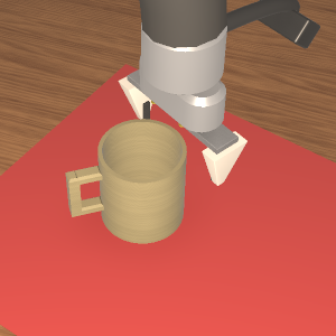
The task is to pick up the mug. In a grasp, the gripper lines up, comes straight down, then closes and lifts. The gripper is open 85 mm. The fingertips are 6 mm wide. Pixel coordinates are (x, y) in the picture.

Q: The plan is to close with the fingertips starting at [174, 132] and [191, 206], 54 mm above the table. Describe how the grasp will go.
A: It slips out as the fingers close.
